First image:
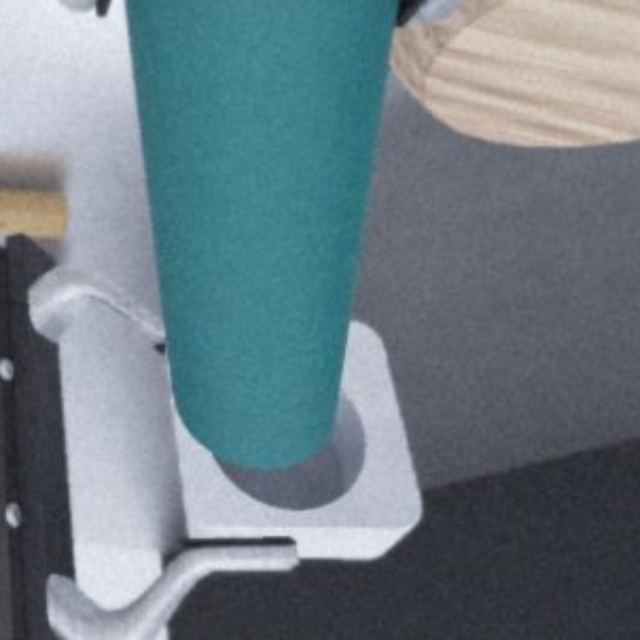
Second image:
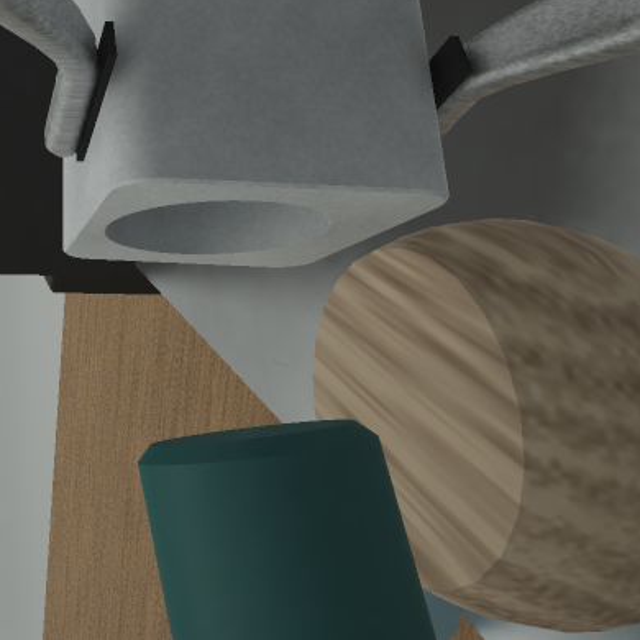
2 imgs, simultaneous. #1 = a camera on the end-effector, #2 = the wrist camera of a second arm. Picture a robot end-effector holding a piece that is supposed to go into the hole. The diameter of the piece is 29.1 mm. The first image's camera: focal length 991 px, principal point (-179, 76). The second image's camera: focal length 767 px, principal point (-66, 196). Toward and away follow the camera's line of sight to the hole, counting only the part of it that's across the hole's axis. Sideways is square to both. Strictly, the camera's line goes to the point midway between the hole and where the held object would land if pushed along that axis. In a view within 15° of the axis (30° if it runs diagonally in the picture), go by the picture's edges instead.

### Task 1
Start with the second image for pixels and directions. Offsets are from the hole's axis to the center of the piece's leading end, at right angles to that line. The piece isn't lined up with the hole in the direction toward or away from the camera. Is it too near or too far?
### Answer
Too near
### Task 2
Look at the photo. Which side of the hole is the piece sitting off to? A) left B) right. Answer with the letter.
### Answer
B
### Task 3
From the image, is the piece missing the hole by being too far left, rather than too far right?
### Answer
No
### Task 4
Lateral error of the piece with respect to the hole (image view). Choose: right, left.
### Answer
Right
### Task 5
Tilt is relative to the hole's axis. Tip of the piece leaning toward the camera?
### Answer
Yes
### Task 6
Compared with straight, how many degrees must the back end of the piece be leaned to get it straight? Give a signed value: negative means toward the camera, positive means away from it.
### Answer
-4°
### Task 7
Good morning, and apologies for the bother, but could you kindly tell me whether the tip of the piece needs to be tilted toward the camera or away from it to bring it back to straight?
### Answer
Away
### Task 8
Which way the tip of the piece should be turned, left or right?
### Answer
It should be turned to the right.
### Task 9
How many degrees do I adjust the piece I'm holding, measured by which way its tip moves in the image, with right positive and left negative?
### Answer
10°
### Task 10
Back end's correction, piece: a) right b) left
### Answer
b
